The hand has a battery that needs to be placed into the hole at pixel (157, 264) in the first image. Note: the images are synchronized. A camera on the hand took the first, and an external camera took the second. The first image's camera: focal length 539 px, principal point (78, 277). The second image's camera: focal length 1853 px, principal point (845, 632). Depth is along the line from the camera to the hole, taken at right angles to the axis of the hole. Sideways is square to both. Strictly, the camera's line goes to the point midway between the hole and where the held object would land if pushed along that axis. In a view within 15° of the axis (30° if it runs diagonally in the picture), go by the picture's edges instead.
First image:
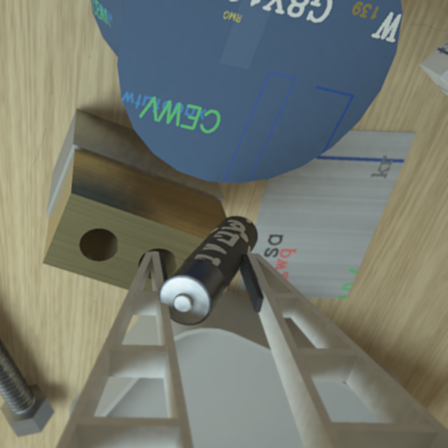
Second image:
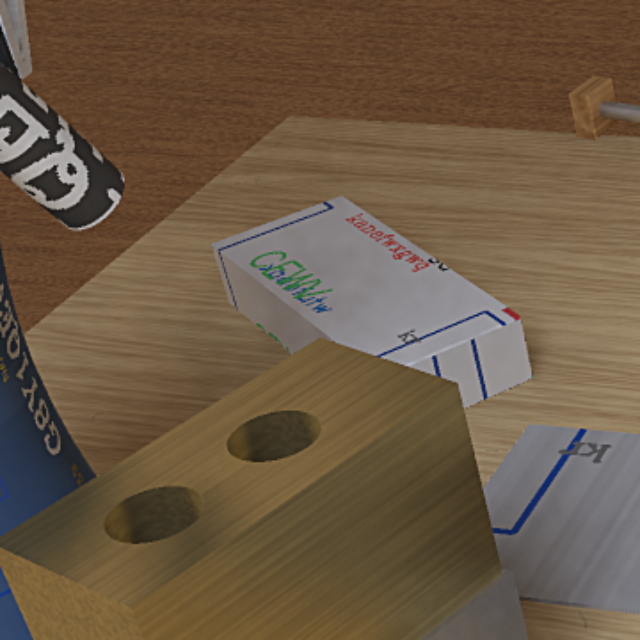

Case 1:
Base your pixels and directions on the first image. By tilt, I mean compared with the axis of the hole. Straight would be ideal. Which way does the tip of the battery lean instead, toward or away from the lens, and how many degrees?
Away from the lens, 20.9°
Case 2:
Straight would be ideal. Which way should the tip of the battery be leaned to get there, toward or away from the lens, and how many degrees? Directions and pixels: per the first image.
Toward the lens, 20.9°
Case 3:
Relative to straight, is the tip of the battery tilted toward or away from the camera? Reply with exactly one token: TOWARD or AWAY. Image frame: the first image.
AWAY
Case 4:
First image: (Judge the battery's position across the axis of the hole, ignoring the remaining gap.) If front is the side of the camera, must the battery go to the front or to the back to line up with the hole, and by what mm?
To the back, 21.1 mm.
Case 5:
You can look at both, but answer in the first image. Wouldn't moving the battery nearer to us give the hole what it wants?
No
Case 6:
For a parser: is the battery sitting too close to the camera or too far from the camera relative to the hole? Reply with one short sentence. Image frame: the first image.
It is too close to the camera.
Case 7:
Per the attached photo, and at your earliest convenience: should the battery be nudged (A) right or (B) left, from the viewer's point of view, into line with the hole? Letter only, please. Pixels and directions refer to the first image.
B
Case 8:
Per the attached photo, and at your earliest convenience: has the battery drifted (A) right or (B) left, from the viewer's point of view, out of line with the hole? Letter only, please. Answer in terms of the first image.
A
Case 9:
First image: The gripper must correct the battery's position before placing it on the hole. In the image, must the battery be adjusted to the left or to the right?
To the left
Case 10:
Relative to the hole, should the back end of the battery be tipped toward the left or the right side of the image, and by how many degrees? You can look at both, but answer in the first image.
Toward the right side, 20.7 degrees
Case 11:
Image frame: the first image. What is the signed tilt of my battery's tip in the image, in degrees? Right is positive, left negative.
20.7°
